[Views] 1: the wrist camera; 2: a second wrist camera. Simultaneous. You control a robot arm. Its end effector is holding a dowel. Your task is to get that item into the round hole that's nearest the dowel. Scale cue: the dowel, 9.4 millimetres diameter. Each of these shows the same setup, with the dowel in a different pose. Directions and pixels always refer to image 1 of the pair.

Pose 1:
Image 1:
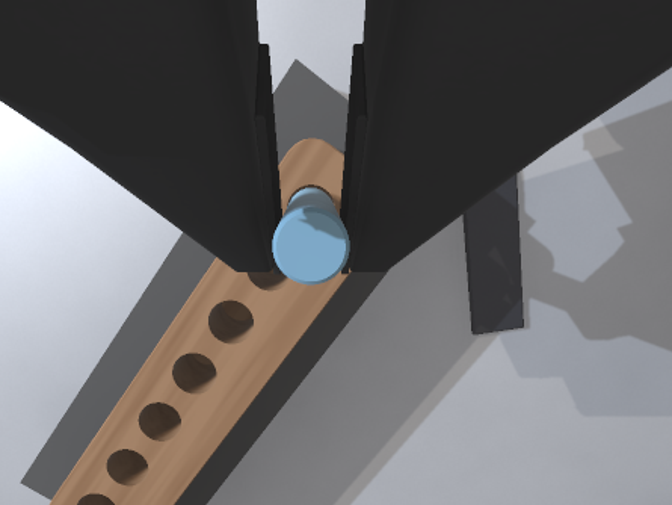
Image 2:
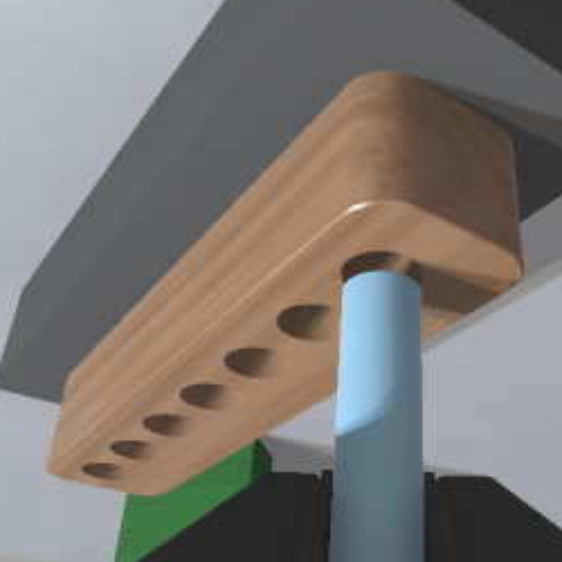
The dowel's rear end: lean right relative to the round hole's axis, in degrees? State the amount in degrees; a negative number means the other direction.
0

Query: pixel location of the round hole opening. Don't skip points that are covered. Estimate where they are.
(311, 209)

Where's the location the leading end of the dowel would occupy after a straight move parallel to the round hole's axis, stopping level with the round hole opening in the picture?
(311, 210)

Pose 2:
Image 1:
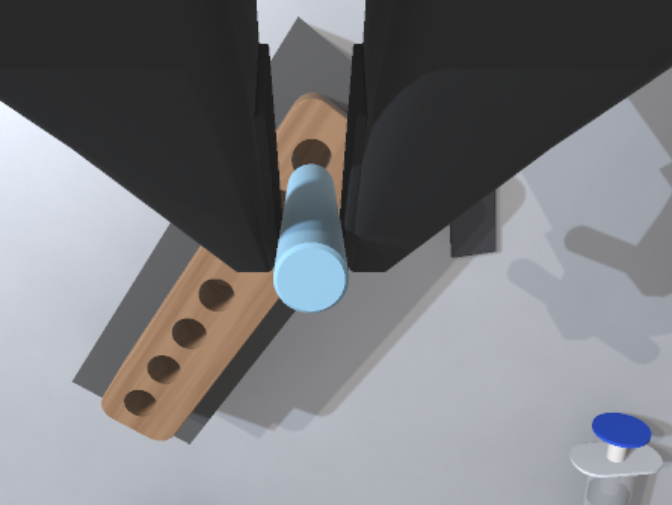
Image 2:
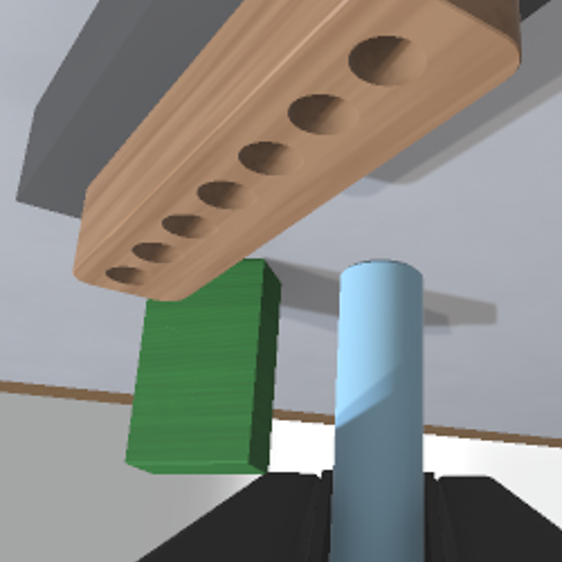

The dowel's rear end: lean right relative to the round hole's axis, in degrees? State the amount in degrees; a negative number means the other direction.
0

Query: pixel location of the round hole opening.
(311, 160)

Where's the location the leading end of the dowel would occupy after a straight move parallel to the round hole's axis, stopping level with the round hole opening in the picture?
(311, 160)

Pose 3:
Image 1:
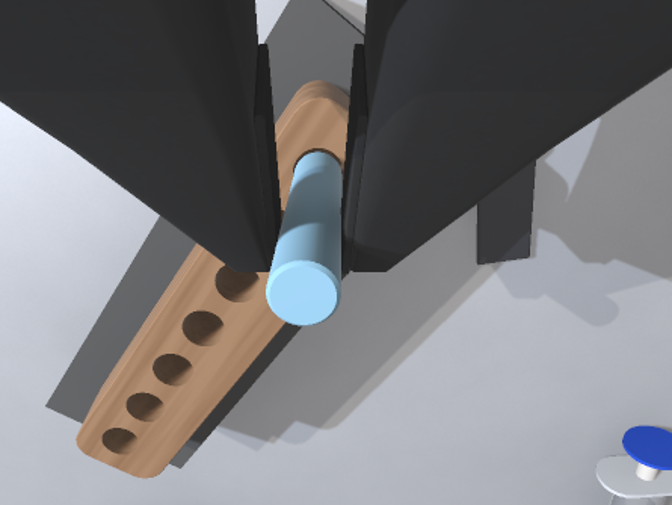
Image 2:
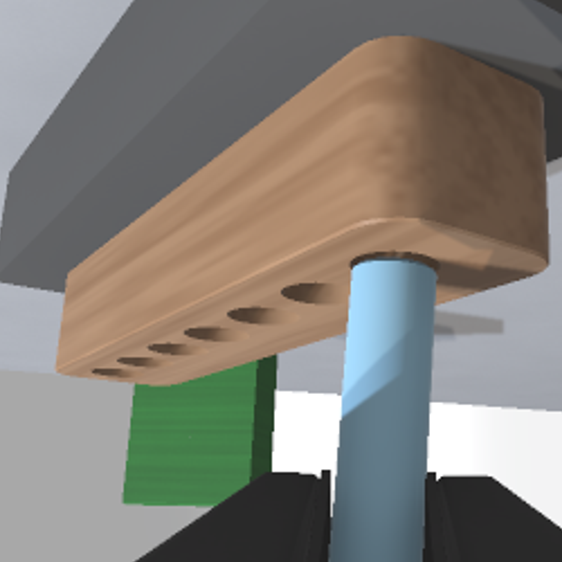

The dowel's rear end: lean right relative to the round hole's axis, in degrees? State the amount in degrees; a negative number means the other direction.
-3

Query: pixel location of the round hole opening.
(318, 174)

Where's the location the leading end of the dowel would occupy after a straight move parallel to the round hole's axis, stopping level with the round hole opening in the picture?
(318, 174)

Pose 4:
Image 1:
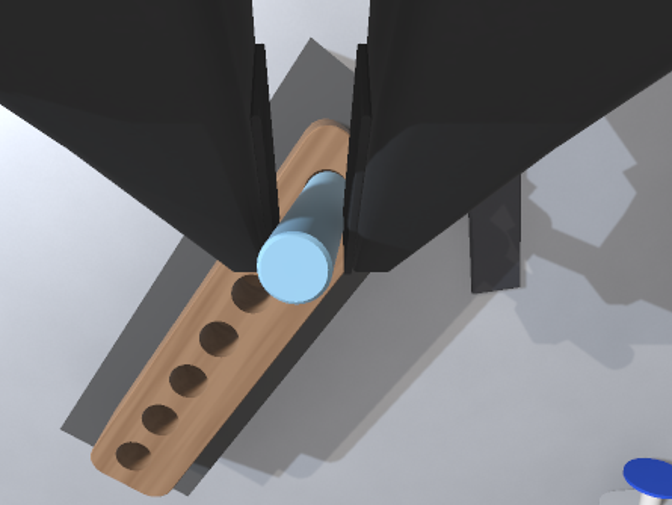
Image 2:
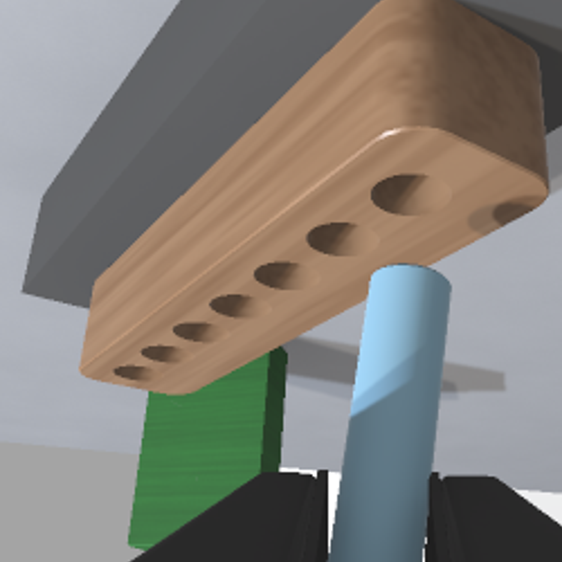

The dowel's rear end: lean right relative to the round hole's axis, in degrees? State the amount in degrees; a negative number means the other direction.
-7

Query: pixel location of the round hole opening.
(326, 192)

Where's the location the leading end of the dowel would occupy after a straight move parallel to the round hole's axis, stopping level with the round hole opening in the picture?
(326, 183)

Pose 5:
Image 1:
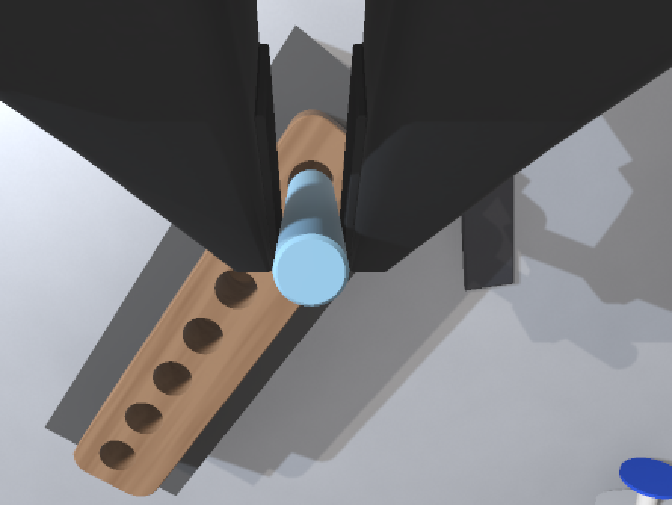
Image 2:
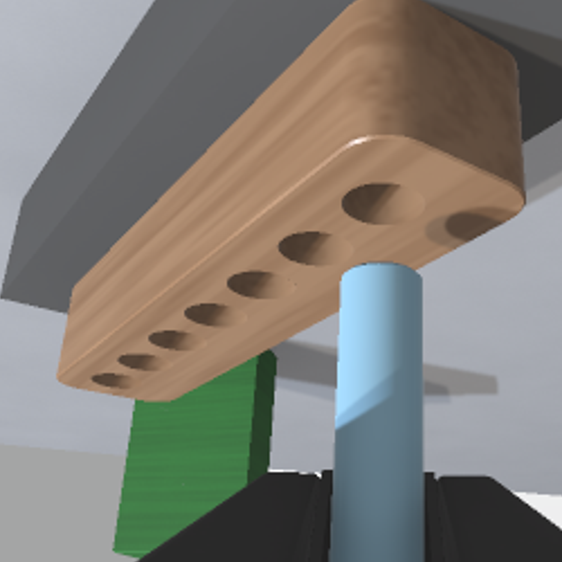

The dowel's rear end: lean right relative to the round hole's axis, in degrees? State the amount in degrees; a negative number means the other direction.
0

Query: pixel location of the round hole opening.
(311, 184)

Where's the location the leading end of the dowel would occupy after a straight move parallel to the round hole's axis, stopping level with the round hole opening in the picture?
(311, 184)

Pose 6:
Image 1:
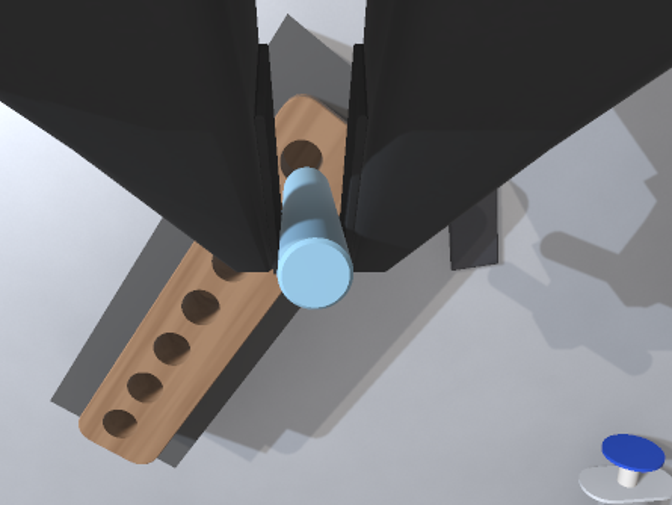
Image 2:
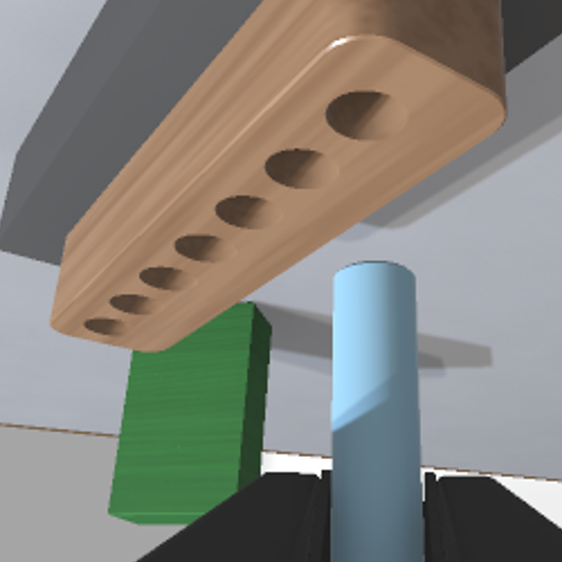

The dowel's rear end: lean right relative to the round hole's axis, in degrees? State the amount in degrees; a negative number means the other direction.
2

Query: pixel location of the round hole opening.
(301, 162)

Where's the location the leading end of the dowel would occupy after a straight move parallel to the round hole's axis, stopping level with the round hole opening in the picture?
(307, 174)
